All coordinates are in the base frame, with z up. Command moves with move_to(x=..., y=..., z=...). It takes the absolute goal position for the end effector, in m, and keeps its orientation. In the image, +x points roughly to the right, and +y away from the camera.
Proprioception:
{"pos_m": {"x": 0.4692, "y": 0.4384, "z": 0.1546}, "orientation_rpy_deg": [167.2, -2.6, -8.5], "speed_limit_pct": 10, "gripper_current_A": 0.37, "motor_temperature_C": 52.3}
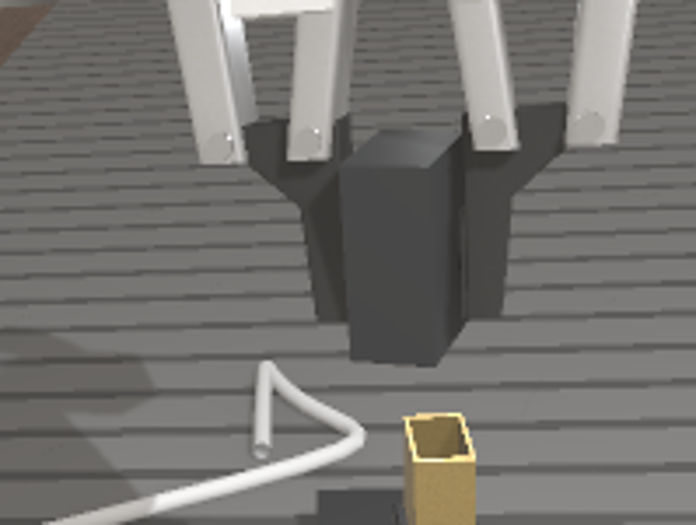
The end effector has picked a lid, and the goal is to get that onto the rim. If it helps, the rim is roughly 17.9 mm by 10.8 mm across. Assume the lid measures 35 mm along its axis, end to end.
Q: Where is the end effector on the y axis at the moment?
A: 0.4384
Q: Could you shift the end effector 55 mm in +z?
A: move_to(x=0.4692, y=0.4384, z=0.2096)
